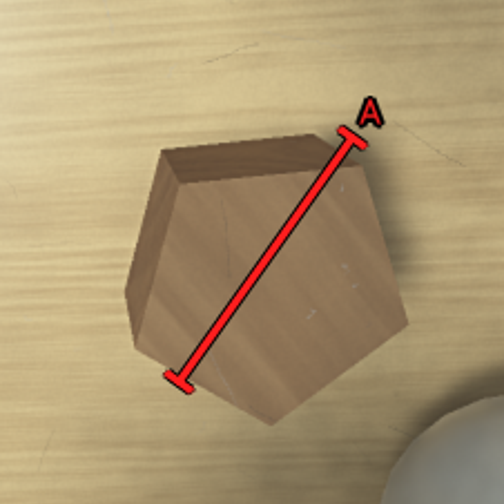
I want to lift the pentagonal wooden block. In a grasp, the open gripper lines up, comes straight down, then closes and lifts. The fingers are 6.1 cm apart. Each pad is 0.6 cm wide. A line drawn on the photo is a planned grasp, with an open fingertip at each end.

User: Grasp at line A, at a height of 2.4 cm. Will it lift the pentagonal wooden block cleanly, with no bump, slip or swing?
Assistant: Yes
